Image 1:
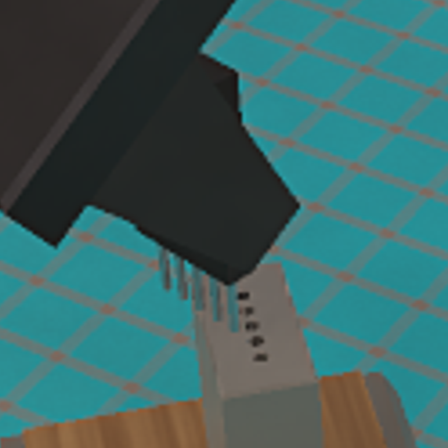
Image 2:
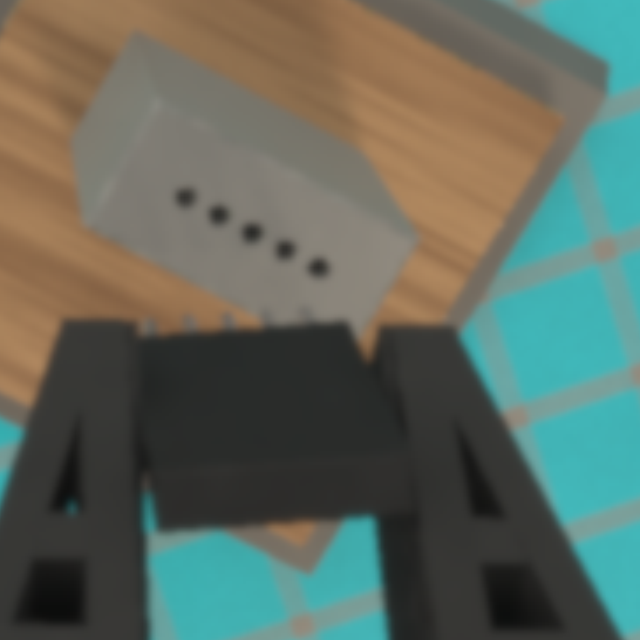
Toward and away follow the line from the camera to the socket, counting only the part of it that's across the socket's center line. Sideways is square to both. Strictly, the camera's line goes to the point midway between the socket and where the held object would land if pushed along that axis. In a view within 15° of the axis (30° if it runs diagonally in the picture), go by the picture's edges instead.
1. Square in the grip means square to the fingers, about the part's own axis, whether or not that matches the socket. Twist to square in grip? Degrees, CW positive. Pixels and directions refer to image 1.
+5°
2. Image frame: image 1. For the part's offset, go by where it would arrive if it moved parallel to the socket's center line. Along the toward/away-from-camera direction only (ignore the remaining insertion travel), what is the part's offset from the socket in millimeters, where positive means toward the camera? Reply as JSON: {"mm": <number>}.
{"mm": 1.1}
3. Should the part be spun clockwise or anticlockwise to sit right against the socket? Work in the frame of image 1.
clockwise
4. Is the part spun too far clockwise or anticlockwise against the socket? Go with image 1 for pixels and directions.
anticlockwise
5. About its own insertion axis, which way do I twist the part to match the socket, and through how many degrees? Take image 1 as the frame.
Clockwise, through 33 degrees.
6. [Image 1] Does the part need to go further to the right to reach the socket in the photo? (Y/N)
Y
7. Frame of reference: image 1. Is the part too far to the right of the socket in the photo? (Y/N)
N
